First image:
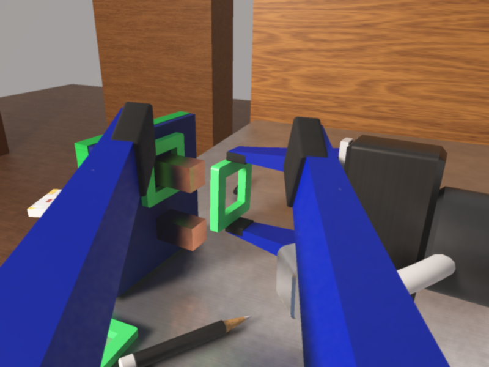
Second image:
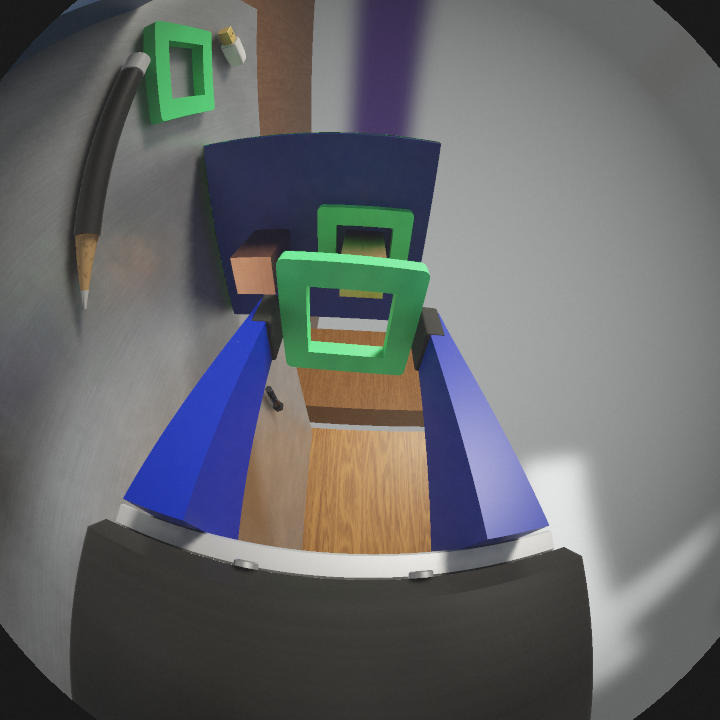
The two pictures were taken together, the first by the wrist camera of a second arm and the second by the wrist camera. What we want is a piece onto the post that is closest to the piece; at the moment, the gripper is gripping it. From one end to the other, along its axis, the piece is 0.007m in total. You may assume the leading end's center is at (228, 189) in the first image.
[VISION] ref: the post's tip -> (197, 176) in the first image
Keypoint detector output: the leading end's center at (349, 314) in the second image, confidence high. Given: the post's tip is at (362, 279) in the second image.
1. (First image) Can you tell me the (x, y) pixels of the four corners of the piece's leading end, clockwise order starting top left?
(210, 166), (245, 149), (242, 207), (209, 231)

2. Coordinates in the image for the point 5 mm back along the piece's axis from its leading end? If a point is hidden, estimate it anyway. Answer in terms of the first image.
(233, 190)

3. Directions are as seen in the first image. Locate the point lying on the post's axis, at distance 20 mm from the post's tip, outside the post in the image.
(217, 181)

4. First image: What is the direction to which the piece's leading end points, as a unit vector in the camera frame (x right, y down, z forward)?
[-0.88, -0.21, 0.43]

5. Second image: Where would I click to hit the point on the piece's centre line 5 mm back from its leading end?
(348, 322)

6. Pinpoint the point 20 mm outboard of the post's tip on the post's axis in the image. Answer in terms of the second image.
(361, 301)

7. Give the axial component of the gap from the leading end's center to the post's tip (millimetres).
30.4 mm

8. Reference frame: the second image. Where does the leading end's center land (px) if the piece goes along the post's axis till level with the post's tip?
(352, 278)

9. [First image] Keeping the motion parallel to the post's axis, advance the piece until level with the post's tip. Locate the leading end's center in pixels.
(198, 181)

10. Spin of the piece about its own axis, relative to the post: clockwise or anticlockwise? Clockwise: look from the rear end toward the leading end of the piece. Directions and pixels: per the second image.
Clockwise

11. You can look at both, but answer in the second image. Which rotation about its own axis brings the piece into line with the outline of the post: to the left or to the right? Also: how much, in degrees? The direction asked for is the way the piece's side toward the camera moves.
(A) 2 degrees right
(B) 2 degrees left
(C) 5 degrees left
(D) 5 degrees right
B

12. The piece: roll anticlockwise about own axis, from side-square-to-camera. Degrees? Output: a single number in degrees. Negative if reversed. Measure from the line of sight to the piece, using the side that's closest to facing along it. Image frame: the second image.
+1

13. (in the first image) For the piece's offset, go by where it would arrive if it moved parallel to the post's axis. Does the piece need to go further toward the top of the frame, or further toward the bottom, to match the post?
Further toward the top

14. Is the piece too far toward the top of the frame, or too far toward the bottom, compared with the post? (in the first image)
Too far toward the bottom
